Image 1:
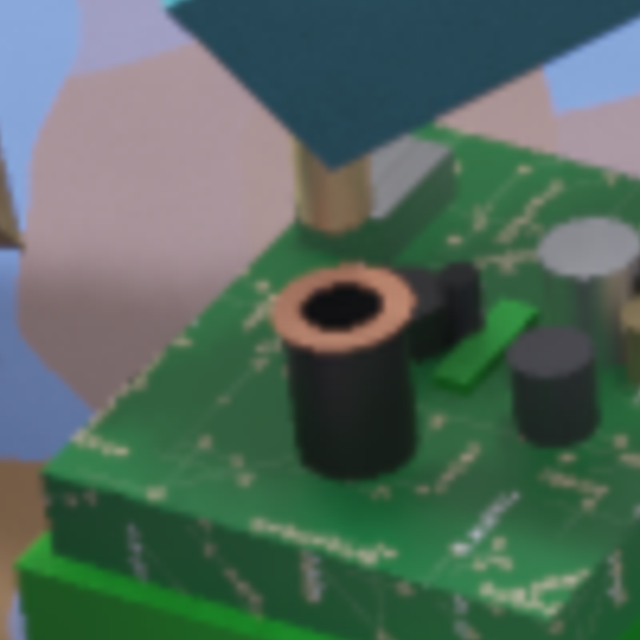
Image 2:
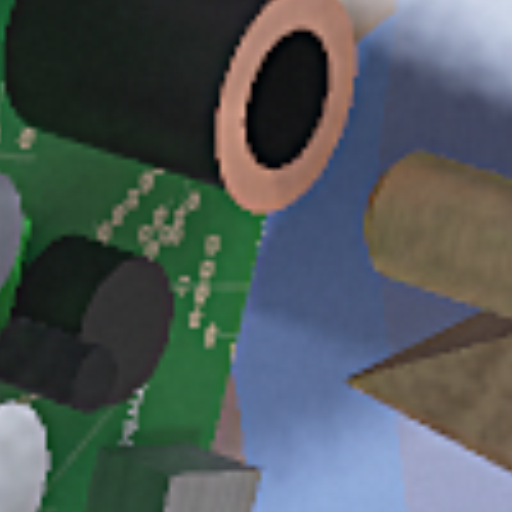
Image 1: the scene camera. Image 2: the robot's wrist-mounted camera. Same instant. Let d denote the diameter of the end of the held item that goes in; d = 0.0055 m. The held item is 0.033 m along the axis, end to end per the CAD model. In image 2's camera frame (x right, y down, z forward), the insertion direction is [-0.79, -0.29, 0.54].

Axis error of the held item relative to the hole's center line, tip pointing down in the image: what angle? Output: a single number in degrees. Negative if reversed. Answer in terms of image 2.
-1
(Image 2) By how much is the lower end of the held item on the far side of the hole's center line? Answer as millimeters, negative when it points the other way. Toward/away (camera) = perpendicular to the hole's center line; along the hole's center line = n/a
2
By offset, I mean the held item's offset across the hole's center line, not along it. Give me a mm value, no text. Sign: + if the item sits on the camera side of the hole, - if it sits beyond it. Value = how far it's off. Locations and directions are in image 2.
-2
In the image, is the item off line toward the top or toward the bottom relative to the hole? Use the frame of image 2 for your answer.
Toward the bottom
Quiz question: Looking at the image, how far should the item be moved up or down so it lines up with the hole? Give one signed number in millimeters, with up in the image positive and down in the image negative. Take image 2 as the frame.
+3 mm
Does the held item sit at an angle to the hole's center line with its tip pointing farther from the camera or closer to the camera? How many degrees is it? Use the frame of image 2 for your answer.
farther, 1°
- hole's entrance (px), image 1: [341, 307]
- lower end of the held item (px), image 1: [336, 217]
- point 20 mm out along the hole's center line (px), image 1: [313, 72]
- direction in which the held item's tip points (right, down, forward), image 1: [0.06, 0.83, 0.55]
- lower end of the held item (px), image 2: [390, 208]
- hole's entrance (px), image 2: [286, 99]
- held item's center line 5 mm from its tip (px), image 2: [488, 240]
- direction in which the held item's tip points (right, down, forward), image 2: [-0.78, -0.29, 0.55]
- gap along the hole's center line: 5 mm
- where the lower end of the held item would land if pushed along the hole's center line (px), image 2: [293, 178]
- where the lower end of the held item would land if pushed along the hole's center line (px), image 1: [344, 275]
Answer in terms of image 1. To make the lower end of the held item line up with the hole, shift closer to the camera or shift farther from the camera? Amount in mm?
closer, 4 mm
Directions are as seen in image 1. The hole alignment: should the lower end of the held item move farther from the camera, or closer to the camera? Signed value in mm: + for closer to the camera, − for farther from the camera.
4
